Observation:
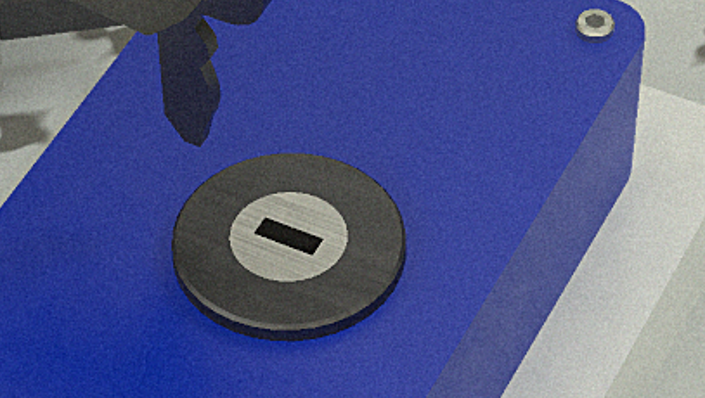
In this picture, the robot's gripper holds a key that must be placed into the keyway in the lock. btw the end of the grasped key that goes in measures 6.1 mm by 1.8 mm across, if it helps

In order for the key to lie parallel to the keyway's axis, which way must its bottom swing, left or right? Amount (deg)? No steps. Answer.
0°
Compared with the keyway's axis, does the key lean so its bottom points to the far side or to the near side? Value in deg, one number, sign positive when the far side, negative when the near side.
0
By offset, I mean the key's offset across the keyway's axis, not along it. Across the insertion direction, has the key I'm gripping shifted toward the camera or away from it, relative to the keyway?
It has shifted away from the camera.
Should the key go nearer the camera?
Yes
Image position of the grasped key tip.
(196, 138)
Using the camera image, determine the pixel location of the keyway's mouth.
(288, 236)
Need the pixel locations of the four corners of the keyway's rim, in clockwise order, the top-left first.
(265, 217), (323, 239), (312, 256), (253, 233)
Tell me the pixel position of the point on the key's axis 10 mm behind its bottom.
(191, 69)
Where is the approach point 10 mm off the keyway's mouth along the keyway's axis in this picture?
(285, 170)
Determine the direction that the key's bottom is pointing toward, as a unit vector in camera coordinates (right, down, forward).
[0.01, 0.63, 0.77]
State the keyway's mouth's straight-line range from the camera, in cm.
28.2 cm
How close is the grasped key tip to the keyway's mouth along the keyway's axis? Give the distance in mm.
8.6 mm
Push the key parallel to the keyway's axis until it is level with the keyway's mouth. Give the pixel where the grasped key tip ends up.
(201, 195)
